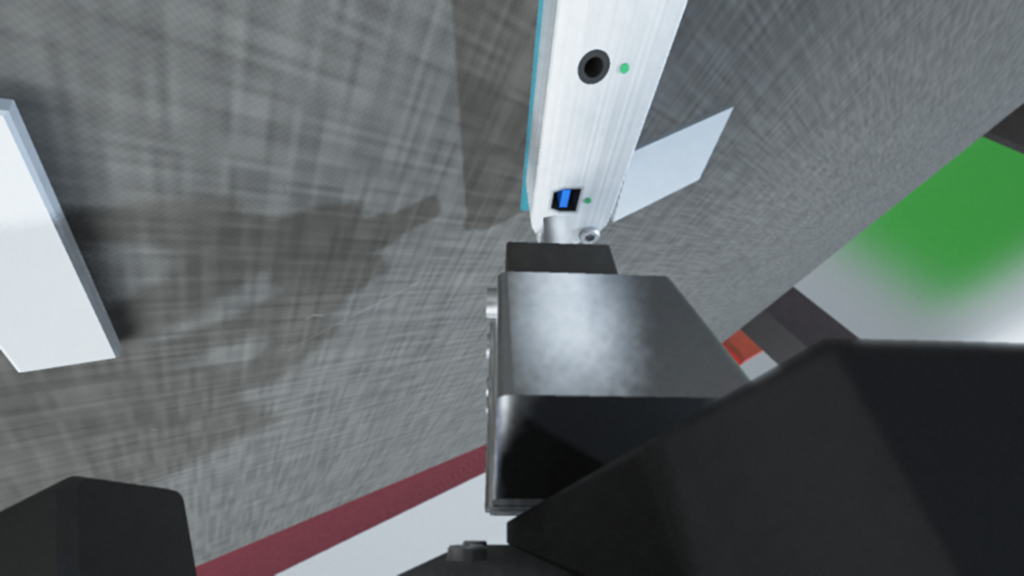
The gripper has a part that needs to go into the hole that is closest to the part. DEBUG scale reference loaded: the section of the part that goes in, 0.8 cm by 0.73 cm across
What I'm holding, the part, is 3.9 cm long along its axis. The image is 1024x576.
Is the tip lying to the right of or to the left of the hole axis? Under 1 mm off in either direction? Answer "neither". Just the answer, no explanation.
Left
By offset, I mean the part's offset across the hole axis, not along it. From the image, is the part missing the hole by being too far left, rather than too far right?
Yes
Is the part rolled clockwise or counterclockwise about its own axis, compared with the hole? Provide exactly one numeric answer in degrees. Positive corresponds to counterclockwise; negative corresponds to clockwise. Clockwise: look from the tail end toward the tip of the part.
0
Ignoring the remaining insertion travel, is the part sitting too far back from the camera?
No.
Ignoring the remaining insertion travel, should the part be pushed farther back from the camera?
Yes.
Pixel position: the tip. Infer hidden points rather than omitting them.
(554, 224)
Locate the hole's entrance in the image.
(565, 200)
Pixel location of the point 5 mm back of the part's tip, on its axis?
(555, 238)
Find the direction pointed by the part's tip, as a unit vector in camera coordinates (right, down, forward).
[0.05, -0.84, 0.54]
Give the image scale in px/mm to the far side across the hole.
2.6
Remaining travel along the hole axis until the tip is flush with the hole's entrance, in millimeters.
10.3 mm
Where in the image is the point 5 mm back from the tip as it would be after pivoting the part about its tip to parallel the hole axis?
(557, 237)
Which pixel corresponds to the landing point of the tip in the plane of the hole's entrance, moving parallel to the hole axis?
(550, 200)
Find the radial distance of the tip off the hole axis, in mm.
4.5
